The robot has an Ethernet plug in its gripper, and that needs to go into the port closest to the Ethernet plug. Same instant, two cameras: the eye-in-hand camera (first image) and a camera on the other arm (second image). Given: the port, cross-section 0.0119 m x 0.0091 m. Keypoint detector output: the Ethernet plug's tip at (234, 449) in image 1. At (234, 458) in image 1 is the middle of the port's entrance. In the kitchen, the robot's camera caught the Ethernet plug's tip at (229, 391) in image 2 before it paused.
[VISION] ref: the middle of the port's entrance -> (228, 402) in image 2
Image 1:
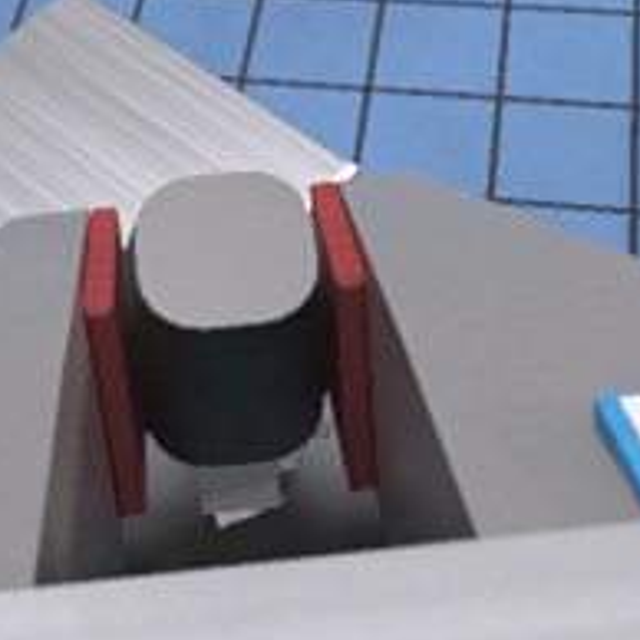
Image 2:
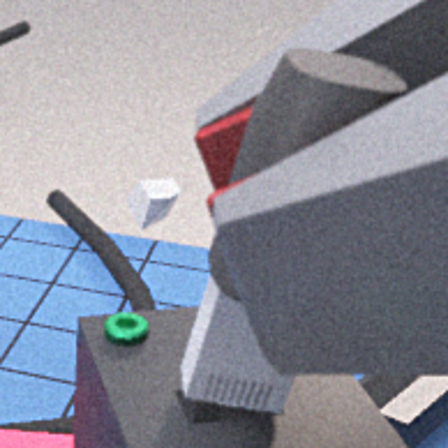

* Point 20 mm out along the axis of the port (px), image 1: (215, 338)
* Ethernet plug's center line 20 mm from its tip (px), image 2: (282, 241)
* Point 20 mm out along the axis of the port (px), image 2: (253, 255)
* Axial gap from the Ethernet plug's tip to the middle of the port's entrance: 0.16 cm
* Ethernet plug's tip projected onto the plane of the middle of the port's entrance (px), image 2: (227, 401)
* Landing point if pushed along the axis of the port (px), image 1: (235, 457)

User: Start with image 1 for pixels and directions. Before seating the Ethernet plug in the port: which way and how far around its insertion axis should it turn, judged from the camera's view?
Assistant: counterclockwise 14°

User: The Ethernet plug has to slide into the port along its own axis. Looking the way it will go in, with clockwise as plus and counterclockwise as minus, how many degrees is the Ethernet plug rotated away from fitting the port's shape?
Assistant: +14°

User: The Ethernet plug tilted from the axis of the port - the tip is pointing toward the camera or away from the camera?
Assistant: Away

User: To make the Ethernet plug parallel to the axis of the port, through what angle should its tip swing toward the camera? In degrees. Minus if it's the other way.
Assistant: 9

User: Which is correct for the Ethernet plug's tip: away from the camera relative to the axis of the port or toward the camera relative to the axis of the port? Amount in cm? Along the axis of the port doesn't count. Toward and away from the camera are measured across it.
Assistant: 0.01 cm away

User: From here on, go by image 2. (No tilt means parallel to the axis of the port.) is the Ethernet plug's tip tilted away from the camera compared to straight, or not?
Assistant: no

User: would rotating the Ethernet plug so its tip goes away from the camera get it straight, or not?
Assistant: yes
